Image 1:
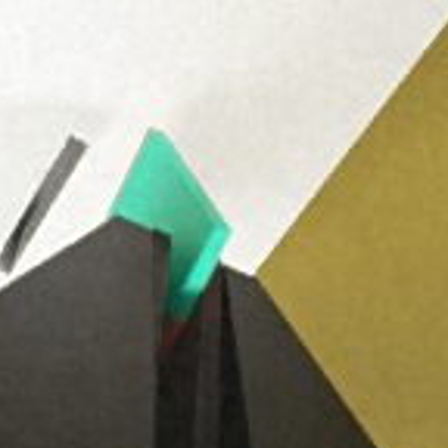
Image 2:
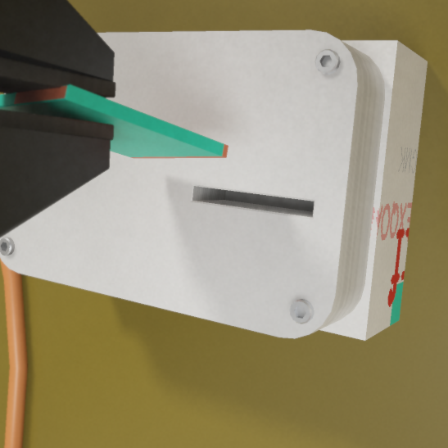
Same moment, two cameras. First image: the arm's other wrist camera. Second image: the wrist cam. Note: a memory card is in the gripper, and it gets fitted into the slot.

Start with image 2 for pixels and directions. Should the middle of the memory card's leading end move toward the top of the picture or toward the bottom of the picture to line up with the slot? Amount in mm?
Down, 8 mm
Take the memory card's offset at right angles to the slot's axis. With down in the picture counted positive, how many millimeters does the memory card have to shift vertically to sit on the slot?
8 mm
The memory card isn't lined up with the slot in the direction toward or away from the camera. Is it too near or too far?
Too far
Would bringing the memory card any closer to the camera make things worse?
No
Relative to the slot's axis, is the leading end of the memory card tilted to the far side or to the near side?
Near side
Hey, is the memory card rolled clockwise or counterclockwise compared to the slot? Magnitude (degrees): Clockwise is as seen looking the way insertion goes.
Counterclockwise, 3°
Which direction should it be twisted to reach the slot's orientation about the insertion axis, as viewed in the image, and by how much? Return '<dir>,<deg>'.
clockwise,3
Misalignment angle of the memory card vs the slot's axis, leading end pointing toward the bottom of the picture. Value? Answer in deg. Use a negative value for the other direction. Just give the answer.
11
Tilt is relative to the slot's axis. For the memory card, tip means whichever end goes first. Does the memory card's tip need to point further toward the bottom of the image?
No
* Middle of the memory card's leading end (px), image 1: (116, 210)
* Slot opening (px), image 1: (38, 209)
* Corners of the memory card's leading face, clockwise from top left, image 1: (148, 125), (163, 131), (85, 291), (70, 286)
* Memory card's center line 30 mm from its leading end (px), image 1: (168, 319)
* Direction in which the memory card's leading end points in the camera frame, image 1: [-0.26, -0.44, 0.86]
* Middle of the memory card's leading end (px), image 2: (178, 152)
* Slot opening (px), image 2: (249, 200)
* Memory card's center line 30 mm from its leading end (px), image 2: (31, 102)
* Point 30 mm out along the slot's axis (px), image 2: (151, 203)
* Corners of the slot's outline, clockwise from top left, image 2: (192, 185), (313, 201), (312, 217), (191, 200)
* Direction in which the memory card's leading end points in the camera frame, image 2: [0.68, 0.21, 0.70]
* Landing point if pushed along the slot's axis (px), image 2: (204, 155)
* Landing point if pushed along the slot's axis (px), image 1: (122, 178)
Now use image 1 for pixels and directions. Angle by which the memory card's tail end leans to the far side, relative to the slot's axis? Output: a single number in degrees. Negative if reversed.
-11
